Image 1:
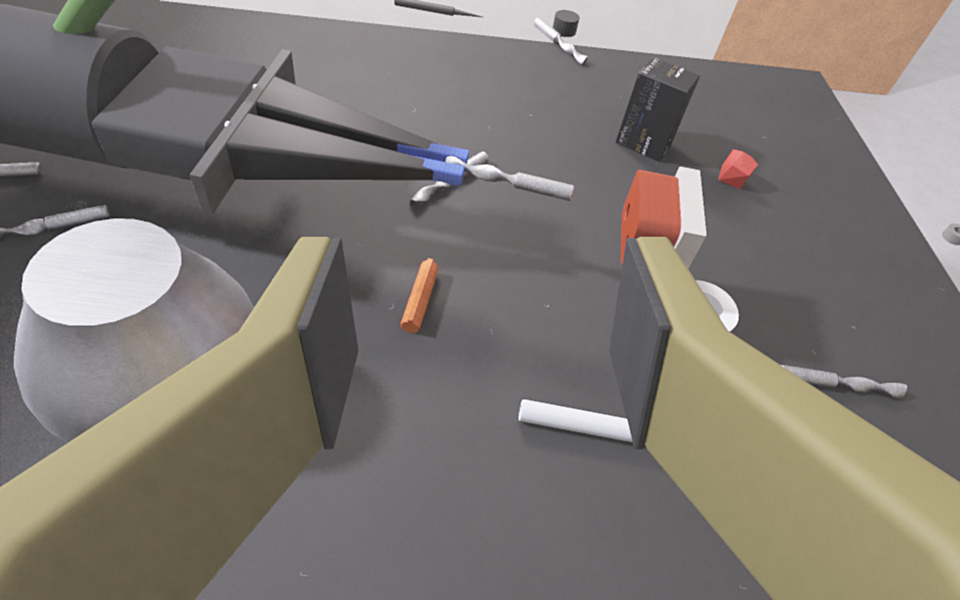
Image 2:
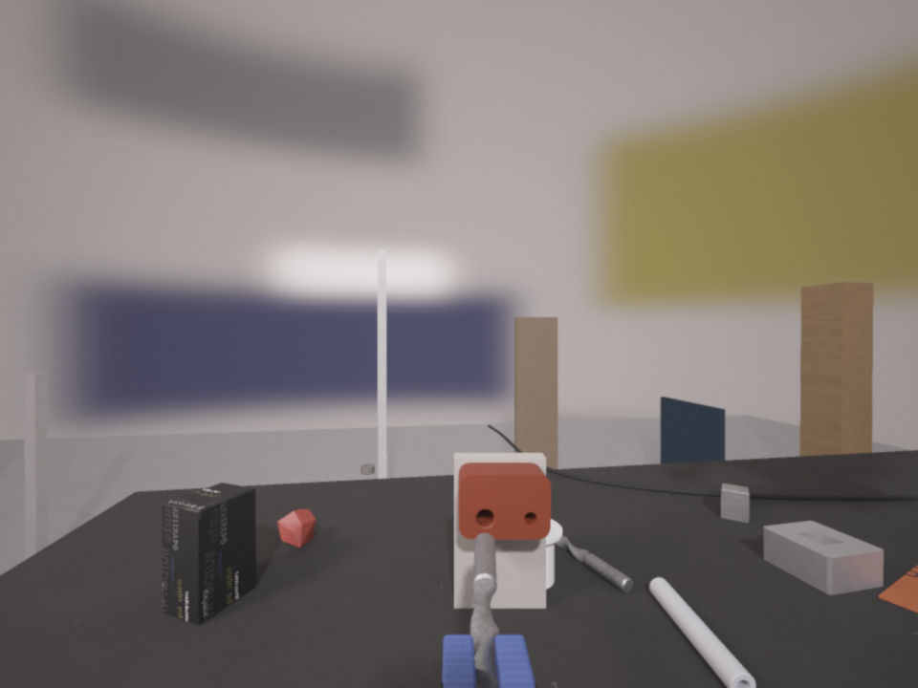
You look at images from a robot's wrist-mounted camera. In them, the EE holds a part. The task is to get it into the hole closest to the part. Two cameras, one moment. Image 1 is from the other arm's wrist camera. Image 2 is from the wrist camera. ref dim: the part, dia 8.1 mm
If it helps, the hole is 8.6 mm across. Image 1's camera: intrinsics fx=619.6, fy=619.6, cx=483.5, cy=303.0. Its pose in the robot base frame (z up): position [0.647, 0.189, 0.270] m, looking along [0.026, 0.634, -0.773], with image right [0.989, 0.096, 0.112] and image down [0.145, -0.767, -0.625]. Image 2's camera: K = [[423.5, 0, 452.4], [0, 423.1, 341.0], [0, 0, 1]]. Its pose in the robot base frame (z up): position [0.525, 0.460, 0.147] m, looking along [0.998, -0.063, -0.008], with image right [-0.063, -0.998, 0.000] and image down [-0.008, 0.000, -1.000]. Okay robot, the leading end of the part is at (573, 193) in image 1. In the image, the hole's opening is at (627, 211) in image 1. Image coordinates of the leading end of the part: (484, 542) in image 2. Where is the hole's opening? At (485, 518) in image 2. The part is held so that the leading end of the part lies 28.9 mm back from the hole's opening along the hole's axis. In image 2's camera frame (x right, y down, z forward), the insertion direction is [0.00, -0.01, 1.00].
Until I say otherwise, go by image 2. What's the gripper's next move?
Swing the part's tail end 4° to the right, pivoting on its leading end. Move the part 1.8 mm to the right and 3.3 mm away from the viewer. Then guide it straight in.
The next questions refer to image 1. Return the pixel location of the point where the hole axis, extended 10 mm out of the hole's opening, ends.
(607, 208)
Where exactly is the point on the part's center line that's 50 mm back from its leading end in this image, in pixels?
(478, 171)
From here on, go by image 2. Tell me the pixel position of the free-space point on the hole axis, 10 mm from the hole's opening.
(487, 528)
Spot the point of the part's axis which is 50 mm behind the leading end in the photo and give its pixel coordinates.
(484, 628)
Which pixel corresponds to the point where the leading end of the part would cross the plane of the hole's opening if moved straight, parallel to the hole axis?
(480, 512)
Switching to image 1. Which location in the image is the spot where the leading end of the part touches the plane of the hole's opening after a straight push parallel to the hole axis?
(628, 204)
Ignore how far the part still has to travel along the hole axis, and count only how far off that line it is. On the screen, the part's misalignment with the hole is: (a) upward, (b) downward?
(a) upward
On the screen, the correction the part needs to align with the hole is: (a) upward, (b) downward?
(b) downward
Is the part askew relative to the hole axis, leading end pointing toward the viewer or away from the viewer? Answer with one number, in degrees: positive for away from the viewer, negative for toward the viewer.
-4
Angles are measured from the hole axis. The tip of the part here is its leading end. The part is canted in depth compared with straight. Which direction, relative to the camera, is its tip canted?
Toward the camera
